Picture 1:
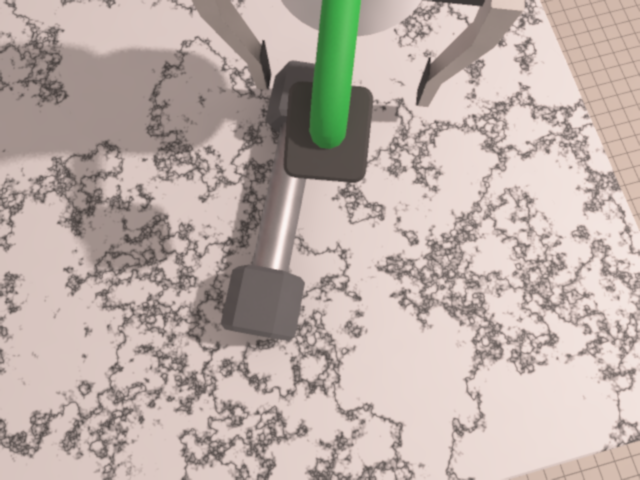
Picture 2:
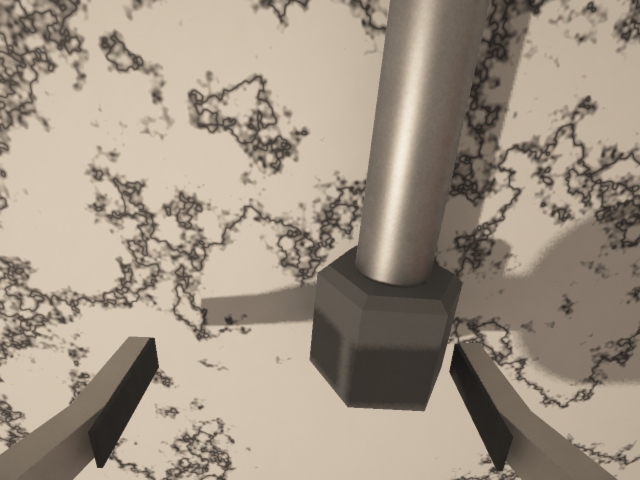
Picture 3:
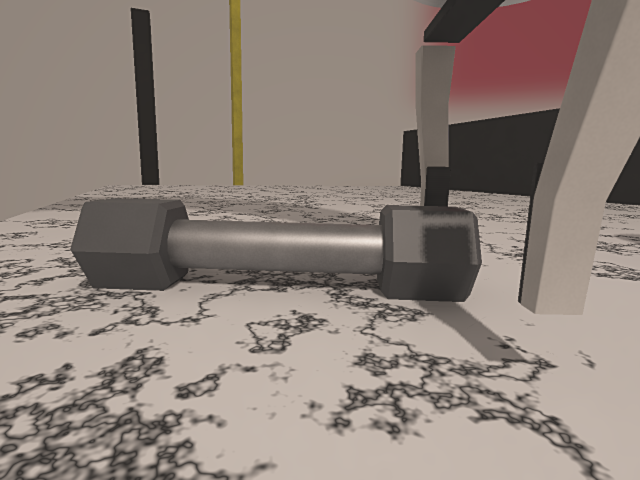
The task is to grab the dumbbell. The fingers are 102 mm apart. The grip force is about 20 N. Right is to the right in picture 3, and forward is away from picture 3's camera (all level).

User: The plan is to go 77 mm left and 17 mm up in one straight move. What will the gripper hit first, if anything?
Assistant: Nothing
